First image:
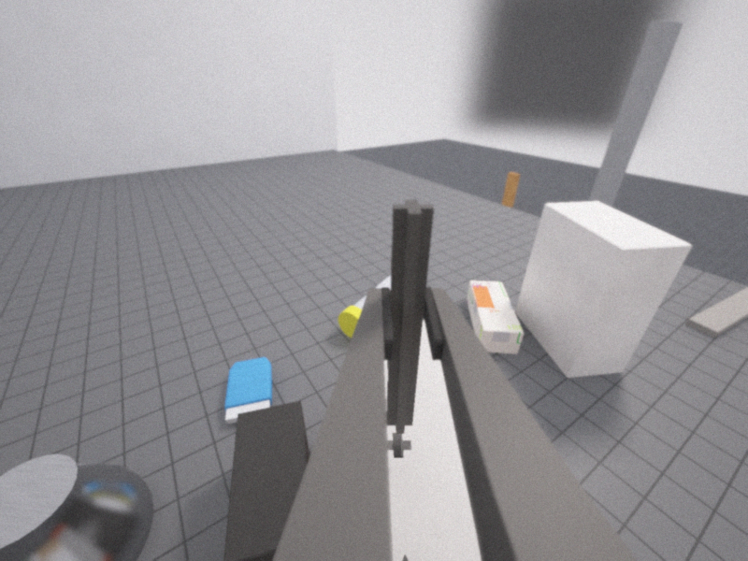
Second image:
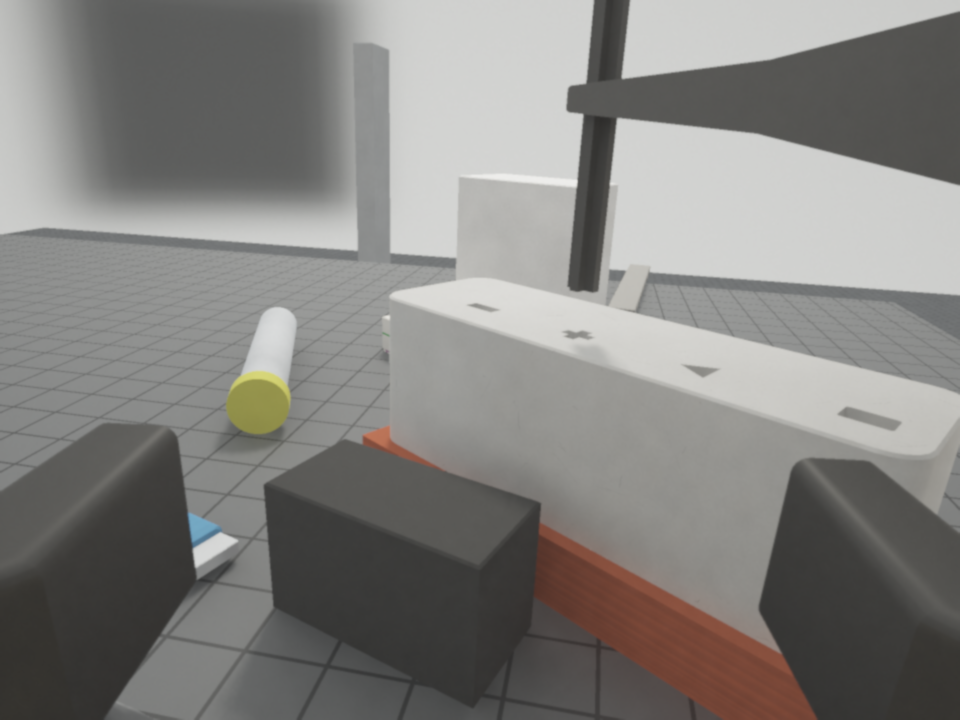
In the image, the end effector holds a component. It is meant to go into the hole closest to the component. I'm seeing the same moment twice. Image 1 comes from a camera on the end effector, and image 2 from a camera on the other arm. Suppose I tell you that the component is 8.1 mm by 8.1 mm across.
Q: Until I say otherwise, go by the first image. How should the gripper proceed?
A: It's lined up and straight, so slide it straight in.
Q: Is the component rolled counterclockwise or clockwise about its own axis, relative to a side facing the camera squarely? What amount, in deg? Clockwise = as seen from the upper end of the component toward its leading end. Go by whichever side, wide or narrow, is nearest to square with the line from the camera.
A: 6.9° counterclockwise
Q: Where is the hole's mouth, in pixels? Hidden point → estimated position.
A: (397, 445)
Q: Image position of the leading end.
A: (399, 422)
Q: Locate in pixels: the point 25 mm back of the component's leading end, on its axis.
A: (402, 364)
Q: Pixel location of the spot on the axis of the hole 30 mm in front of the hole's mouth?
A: (401, 382)
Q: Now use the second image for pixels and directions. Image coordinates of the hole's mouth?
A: (577, 334)
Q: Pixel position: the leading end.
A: (582, 289)
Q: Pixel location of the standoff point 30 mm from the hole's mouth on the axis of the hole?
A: (588, 219)
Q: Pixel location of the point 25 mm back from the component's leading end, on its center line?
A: (592, 189)
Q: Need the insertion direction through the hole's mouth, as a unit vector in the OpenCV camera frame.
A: [-0.04, 0.94, 0.33]
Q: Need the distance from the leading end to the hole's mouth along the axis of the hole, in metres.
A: 0.012
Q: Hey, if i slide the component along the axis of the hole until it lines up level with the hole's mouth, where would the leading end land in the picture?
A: (578, 334)
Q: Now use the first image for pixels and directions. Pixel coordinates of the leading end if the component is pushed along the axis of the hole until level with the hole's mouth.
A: (397, 445)
